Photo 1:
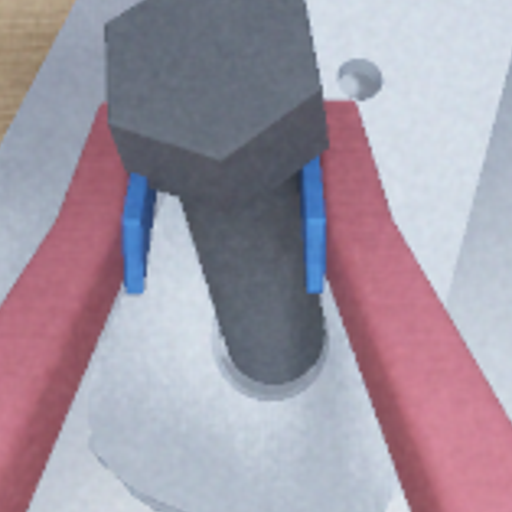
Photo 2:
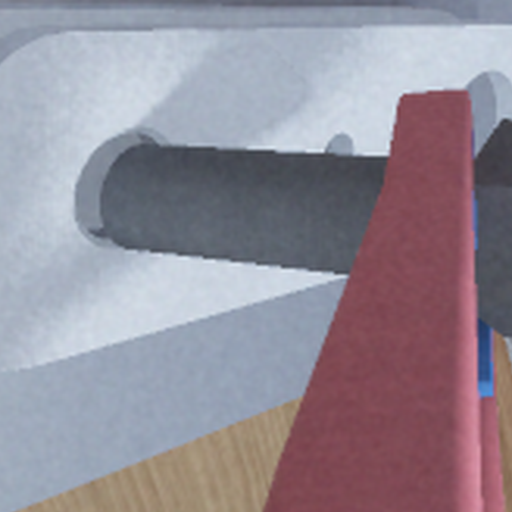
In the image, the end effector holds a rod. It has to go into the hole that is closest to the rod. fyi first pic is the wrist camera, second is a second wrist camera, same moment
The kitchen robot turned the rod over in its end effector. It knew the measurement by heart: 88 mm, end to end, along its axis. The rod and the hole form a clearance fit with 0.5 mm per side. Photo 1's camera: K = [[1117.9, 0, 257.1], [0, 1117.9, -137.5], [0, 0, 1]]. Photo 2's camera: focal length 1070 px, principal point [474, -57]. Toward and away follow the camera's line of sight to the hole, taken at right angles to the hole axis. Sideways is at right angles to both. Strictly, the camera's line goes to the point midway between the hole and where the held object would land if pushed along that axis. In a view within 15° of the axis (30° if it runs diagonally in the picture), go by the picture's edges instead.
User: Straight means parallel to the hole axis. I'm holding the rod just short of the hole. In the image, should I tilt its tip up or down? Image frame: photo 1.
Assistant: Up
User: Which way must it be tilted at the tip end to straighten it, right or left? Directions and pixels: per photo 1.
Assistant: left
